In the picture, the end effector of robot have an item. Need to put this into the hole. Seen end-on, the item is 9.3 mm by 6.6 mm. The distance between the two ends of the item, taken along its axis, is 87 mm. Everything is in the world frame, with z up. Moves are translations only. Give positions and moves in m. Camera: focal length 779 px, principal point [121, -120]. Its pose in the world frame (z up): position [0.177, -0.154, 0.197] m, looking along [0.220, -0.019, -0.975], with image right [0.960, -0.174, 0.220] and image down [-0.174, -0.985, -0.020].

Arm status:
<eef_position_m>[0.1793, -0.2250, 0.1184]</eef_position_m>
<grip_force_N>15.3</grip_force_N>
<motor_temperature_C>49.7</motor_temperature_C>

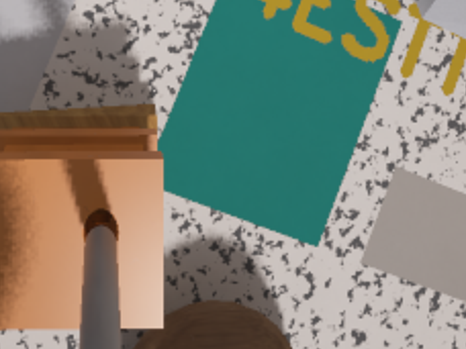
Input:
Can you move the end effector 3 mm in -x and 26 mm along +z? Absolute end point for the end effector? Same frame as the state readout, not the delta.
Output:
[0.1763, -0.2250, 0.1444]
